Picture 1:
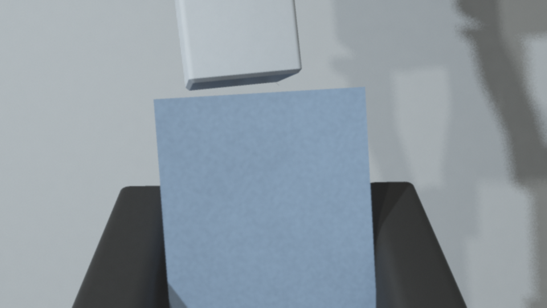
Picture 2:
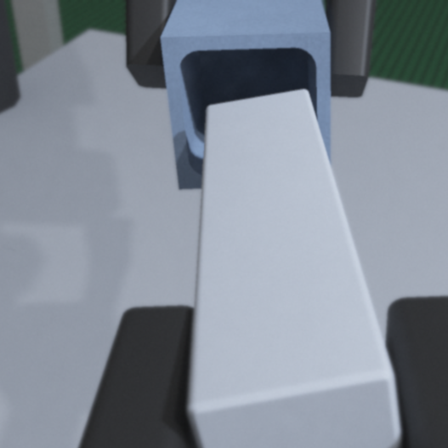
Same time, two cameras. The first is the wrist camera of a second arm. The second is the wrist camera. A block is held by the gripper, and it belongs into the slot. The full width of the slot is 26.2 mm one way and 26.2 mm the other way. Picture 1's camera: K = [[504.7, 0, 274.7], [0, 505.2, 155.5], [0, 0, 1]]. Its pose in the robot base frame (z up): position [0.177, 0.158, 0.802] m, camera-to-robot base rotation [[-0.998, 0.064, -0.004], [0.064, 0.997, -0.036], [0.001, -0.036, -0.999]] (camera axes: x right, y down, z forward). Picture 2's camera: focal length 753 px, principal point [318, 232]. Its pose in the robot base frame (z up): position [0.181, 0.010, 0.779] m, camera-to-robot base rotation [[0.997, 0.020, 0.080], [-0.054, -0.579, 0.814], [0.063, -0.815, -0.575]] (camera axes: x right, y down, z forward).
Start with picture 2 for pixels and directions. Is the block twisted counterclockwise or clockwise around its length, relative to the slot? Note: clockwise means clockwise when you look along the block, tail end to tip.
Counterclockwise

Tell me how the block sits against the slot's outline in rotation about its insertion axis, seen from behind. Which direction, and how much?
Counterclockwise, 7.1 degrees

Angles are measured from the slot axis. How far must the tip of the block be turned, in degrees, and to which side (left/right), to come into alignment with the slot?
2.8 degrees, right

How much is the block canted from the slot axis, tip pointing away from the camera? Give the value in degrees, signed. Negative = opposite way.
0.9

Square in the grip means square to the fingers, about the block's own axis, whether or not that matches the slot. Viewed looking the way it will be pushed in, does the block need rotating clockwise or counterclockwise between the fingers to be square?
clockwise

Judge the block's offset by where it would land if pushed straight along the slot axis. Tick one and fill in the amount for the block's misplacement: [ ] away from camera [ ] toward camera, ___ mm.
Away from camera, 4.6 mm
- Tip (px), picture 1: [239, 82]
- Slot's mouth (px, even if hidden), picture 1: [256, 98]
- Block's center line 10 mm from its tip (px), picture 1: [233, 28]
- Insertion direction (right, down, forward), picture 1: [0.06, 1.00, 0.06]
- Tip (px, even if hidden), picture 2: [265, 143]
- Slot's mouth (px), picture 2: [250, 114]
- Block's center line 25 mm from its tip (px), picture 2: [272, 200]
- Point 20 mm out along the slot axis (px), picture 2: [248, 156]
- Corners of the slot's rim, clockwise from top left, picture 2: [176, 50], [316, 46], [318, 172], [190, 177]
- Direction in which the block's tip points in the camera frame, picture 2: [-0.11, -0.48, 0.87]
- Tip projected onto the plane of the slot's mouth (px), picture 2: [265, 137]
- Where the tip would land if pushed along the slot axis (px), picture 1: [241, 101]

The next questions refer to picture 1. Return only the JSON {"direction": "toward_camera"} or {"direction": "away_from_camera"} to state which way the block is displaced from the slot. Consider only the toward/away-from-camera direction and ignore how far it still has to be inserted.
{"direction": "away_from_camera"}
